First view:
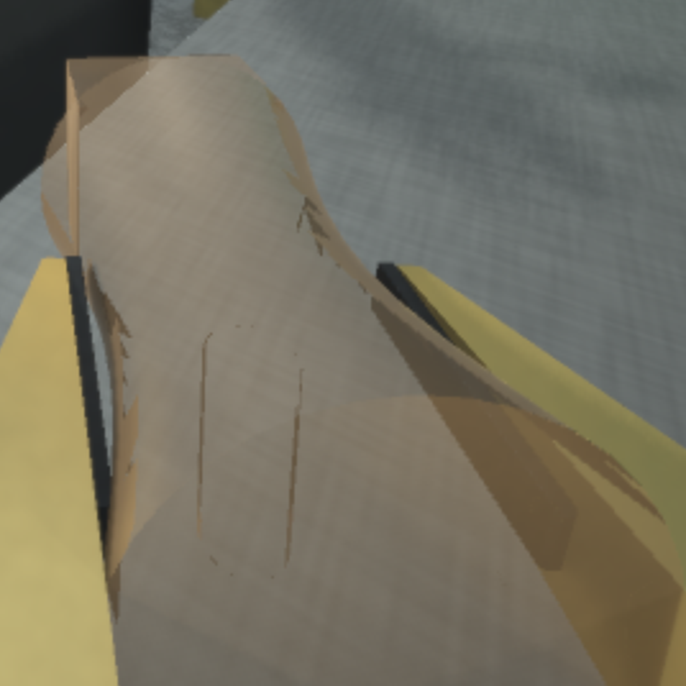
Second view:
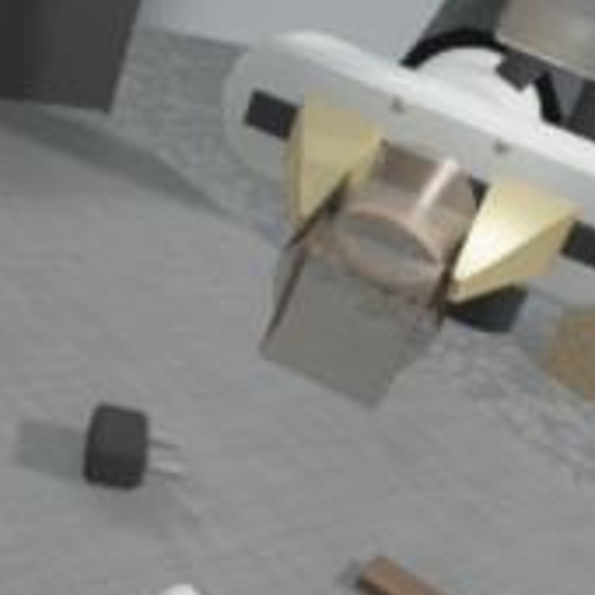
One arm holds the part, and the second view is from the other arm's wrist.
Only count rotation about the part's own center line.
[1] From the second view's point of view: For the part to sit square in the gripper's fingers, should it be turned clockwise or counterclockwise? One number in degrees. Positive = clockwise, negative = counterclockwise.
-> -2
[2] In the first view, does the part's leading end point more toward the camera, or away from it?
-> Away
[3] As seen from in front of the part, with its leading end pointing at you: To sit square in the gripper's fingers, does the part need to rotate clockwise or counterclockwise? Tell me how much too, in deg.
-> 2° counterclockwise
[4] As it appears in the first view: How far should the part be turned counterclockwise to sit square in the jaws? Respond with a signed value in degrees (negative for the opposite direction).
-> -2
